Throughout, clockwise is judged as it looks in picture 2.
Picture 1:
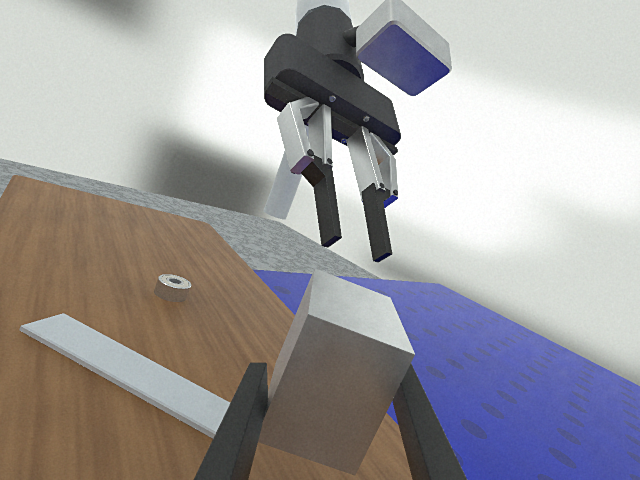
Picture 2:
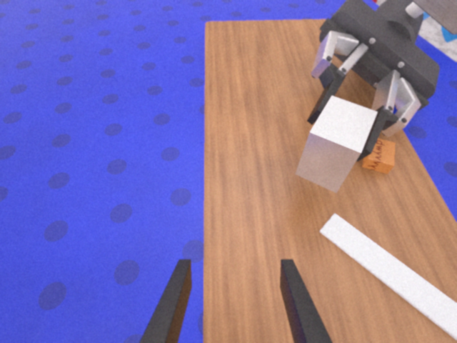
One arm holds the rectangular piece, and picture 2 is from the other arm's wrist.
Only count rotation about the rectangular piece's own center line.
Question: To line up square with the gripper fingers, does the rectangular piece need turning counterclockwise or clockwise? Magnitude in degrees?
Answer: 22 degrees clockwise
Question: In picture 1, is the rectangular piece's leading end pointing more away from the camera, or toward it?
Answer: away
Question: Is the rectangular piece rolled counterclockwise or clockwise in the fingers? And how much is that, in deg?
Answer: 22 degrees counterclockwise
